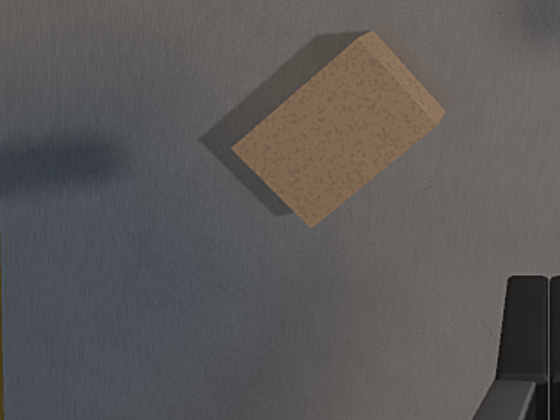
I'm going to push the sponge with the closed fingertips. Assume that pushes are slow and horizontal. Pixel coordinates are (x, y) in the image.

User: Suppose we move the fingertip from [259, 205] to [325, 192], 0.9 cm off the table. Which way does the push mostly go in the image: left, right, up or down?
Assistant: right

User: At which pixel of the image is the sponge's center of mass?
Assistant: [342, 129]

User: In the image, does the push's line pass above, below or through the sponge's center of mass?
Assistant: Below it

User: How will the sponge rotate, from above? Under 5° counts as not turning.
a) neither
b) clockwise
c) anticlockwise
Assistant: c
